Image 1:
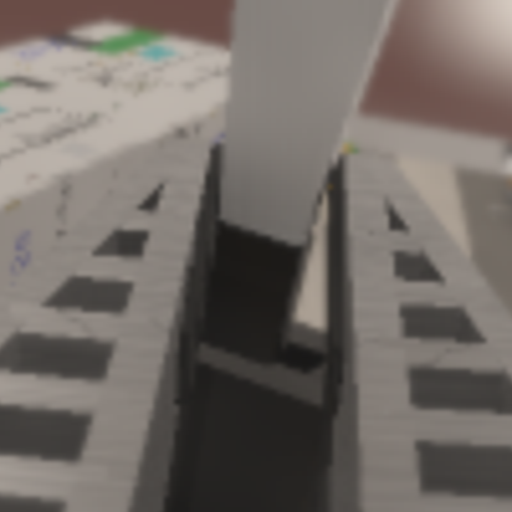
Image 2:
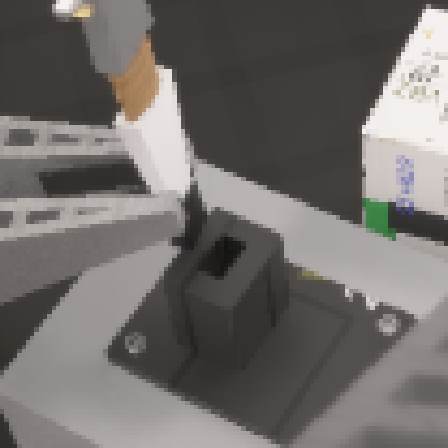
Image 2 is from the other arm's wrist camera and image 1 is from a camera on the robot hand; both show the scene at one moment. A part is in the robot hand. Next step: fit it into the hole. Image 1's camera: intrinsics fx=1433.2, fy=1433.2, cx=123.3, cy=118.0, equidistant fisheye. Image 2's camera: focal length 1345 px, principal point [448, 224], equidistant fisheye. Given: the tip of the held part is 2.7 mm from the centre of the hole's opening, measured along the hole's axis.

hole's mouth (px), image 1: [275, 349]
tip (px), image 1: [234, 342]
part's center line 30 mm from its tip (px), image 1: [307, 32]
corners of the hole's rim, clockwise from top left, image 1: [215, 341], [245, 324], [335, 356], [307, 374]
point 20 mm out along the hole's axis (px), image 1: [310, 151]
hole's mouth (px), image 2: [222, 256]
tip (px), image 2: [190, 231]
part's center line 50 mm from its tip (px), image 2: [129, 60]
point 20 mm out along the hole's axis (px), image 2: [211, 190]
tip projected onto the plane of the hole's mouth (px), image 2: [191, 239]
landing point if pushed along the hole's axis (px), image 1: [230, 369]
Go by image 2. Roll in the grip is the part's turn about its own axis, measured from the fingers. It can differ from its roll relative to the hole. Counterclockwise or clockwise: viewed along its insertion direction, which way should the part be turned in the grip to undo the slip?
It should be turned counterclockwise in the grip.
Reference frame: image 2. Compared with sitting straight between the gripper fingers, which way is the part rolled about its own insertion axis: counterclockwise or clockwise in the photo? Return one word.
clockwise
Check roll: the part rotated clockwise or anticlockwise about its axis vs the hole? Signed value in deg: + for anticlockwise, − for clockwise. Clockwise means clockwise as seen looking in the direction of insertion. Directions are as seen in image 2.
11
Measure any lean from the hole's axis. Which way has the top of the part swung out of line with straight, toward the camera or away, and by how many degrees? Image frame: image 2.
Toward the camera, 2°
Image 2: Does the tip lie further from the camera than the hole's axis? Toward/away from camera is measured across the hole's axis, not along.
yes
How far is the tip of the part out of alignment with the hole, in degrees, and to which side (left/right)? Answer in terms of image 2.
6 degrees, right
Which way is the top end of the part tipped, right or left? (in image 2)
It's tipped left.
